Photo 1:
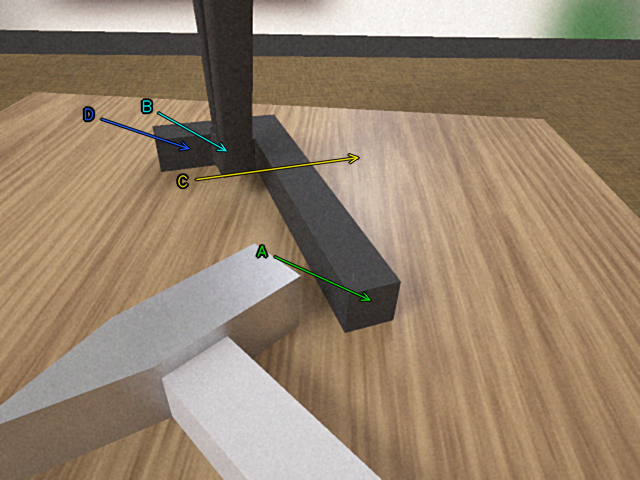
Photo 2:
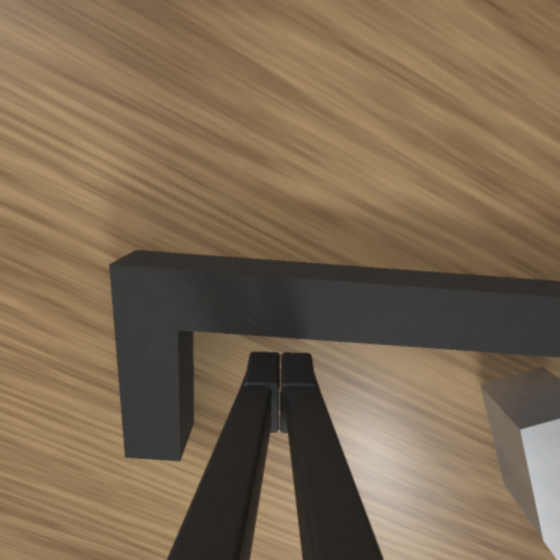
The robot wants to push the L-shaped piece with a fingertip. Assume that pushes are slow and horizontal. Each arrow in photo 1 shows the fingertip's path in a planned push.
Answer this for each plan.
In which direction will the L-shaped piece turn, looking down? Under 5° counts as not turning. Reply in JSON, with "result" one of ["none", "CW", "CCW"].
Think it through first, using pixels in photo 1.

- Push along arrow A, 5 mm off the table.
Center of mass: (273, 180)
Path: (274, 256) to (369, 300)
Looking along the push, its line passes 46 mm right of the center of mass.
Pushing on the right turns it counterclockwise.
Answer: {"result": "CCW"}
